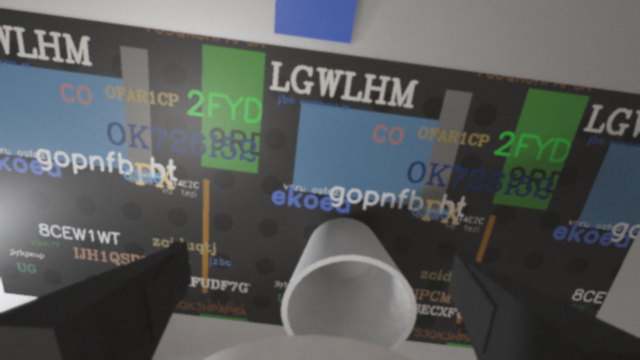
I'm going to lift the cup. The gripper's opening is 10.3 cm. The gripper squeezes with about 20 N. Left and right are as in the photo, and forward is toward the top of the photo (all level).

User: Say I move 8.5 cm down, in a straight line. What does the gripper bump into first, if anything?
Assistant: Nothing

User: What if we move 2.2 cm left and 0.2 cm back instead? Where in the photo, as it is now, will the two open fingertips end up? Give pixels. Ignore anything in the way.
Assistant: [136, 266] and [393, 277]

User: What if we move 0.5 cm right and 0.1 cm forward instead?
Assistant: [202, 260] and [464, 270]

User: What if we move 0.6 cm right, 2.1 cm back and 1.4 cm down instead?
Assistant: [220, 284] and [445, 294]

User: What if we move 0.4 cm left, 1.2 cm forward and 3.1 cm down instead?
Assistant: [204, 204] and [421, 212]

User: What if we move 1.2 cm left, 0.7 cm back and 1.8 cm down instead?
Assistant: [182, 253] and [408, 262]

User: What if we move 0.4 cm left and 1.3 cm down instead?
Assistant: [193, 245] and [431, 254]

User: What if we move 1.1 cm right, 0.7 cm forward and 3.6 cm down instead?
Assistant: [238, 208] and [448, 216]
